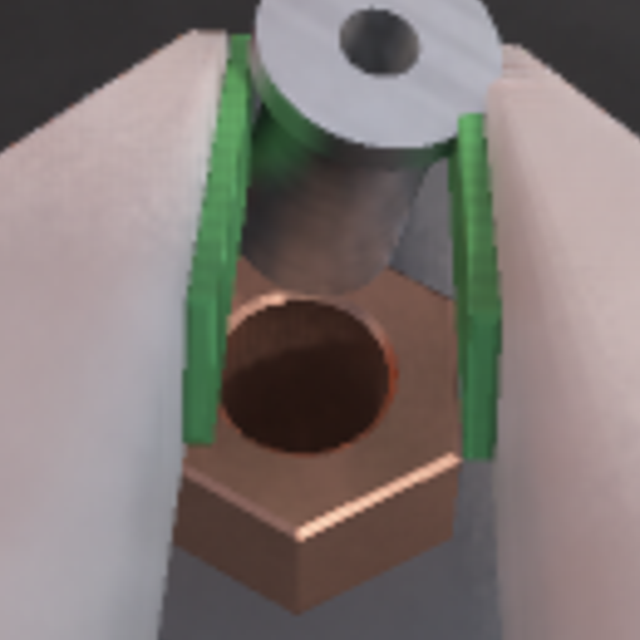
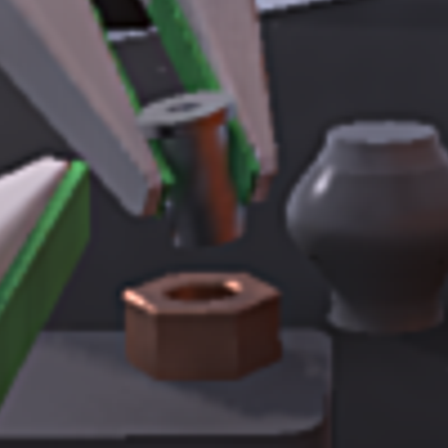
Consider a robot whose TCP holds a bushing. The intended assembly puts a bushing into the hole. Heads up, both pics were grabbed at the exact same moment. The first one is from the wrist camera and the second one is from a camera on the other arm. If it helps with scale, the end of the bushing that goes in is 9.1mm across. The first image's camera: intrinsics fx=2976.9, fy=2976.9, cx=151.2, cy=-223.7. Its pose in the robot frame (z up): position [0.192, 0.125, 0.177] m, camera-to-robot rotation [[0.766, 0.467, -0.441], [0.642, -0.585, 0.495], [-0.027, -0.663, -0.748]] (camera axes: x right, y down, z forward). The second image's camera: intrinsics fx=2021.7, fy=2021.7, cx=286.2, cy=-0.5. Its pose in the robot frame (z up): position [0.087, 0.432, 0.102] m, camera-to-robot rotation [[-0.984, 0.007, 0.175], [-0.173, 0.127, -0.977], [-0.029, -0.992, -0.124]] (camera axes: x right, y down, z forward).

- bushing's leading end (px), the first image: [312, 221]
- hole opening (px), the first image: [302, 371]
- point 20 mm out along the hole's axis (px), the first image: [306, 162]
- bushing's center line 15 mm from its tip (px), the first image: [373, 59]
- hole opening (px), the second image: [201, 290]
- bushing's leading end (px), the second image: [211, 234]
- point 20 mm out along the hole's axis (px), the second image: [196, 133]
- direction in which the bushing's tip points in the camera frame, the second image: [0.20, 0.96, 0.20]
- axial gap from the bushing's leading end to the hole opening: 8.1 mm
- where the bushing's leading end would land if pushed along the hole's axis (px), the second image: [213, 298]
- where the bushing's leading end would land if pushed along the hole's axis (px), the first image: [310, 302]

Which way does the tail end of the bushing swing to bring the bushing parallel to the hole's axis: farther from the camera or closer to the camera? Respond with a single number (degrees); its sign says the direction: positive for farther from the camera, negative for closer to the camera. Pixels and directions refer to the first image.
0

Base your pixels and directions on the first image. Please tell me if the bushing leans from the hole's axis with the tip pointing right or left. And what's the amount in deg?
left, 11°

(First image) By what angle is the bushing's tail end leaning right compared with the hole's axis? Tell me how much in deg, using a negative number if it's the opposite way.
11

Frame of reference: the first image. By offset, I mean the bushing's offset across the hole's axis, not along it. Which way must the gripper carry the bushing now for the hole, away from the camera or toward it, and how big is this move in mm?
Toward the camera, 4.3 mm.

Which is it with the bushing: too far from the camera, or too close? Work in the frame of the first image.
Too far from the camera, 4.3 mm.

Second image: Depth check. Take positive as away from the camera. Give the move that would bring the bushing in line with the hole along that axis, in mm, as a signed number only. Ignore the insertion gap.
+4.1

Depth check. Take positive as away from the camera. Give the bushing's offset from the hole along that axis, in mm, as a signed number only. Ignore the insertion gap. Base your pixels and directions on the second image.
-4.1

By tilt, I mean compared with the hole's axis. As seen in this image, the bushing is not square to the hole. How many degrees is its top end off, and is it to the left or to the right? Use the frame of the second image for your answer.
10 degrees, to the left

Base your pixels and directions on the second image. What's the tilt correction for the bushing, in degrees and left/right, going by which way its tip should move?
10° left
